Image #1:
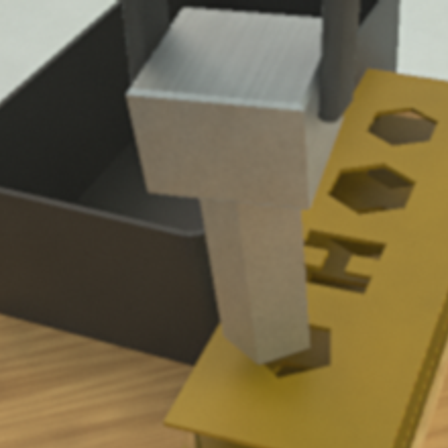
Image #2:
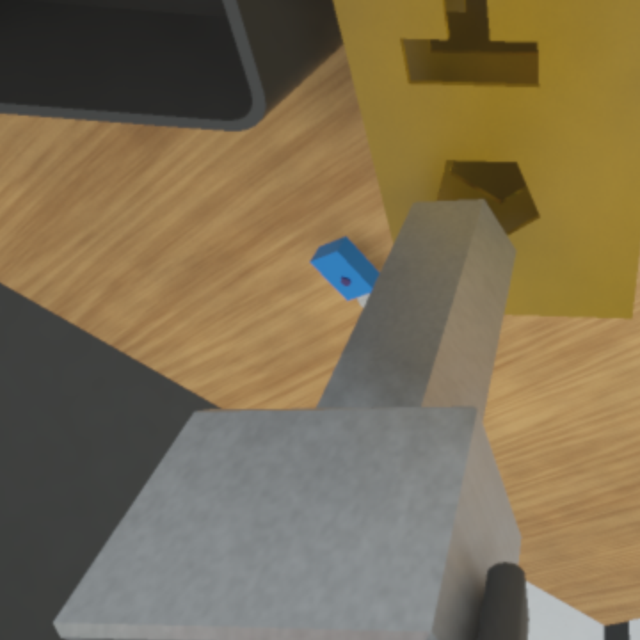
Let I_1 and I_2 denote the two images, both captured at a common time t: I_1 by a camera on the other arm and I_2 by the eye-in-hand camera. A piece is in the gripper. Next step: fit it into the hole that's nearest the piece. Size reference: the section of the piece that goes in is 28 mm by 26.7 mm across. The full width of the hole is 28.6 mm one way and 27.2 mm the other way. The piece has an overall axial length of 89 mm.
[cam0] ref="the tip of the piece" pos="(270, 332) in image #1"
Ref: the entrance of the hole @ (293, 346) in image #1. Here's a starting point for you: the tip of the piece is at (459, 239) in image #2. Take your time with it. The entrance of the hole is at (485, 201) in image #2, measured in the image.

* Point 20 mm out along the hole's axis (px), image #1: (290, 299)
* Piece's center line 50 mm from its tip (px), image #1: (254, 194)
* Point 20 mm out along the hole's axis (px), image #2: (471, 250)
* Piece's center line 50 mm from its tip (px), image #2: (400, 415)
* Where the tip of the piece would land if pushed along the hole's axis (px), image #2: (466, 216)
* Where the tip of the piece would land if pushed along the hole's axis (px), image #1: (272, 354)

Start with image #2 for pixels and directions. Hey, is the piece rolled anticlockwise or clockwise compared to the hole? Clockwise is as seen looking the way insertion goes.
Anticlockwise

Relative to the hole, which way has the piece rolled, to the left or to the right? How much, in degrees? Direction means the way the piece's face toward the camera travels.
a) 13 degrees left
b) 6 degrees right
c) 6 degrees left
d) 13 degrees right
c

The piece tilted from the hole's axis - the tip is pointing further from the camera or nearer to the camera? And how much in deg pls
Nearer, 1 degree

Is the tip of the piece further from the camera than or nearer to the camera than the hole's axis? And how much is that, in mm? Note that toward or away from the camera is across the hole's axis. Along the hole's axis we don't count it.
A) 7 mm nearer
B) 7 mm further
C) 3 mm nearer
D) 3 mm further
B

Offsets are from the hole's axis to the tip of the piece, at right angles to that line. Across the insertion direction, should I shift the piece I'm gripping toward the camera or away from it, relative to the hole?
I should shift it toward the camera.

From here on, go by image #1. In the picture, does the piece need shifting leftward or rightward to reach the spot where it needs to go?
It needs shifting rightward.

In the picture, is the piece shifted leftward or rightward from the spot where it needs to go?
It's shifted leftward.
